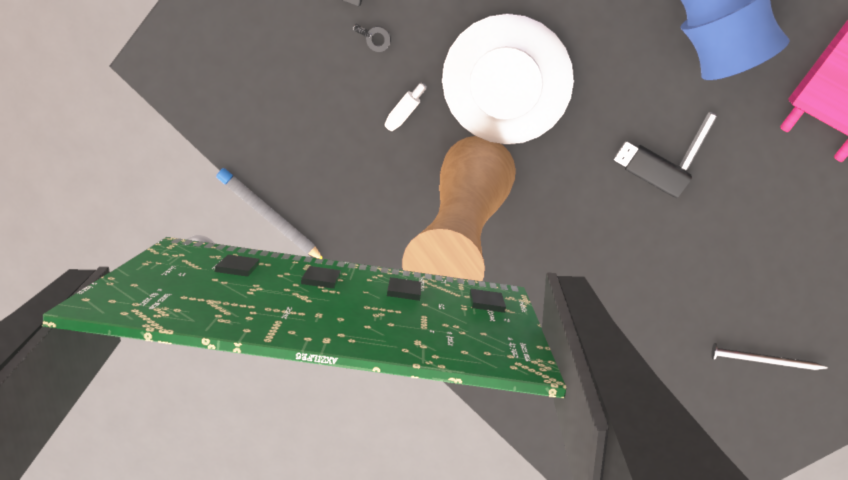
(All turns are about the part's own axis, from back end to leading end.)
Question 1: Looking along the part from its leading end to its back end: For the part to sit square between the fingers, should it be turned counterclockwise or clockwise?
Clockwise

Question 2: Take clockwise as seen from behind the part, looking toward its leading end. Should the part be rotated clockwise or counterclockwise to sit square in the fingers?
Counterclockwise

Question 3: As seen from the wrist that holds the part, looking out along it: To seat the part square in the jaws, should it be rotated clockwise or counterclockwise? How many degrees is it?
7° counterclockwise
